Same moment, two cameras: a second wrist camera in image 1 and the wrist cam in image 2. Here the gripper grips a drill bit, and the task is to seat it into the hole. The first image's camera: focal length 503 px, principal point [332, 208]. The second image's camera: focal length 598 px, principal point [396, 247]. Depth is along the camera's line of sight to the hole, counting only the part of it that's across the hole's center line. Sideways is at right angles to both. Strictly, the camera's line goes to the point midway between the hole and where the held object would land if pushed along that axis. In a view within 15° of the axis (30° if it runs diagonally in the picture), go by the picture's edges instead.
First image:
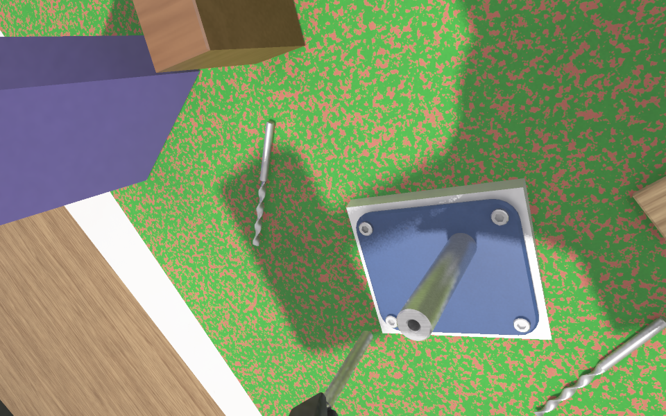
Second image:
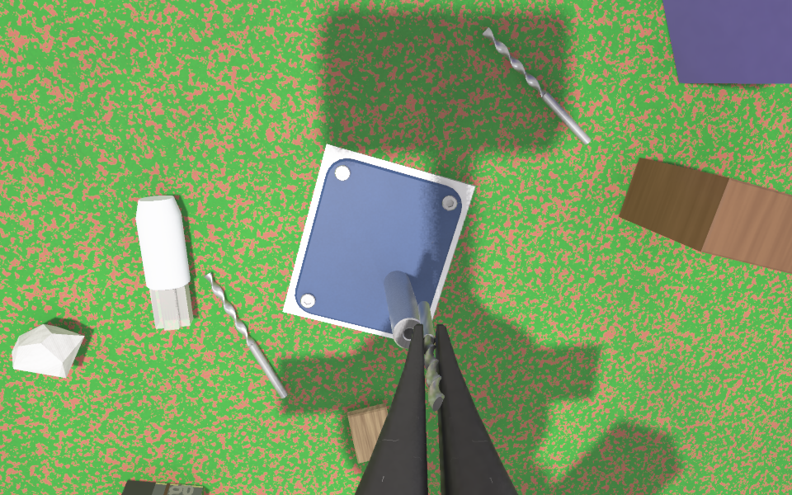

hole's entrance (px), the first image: [413, 326]
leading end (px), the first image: [368, 334]
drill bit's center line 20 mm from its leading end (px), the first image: [334, 389]
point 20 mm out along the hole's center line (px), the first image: [383, 374]
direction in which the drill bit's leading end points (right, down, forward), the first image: [0.44, -0.44, 0.78]
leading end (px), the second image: [423, 306]
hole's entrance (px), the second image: [409, 334]
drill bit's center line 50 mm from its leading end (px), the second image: [435, 388]
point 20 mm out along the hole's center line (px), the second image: [417, 364]
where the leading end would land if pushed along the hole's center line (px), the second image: [421, 299]
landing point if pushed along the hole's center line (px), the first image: [375, 323]

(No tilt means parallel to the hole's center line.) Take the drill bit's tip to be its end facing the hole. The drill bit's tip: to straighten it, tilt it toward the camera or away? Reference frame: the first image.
Away, by 3°.

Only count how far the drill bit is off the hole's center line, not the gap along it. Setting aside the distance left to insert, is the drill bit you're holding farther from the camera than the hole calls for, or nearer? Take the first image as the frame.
Farther

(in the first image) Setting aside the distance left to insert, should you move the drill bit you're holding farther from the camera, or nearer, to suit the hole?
Nearer

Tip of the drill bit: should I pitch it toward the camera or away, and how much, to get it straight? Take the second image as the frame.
Toward, 2°

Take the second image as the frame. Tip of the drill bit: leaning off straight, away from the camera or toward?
Away
